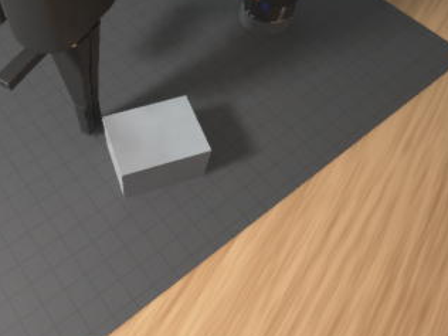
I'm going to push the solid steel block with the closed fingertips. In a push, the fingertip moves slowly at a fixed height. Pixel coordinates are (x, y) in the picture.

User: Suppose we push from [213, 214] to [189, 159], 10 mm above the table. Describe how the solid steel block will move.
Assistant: It slides, and turns counterclockwise by about 25° (seen from above).
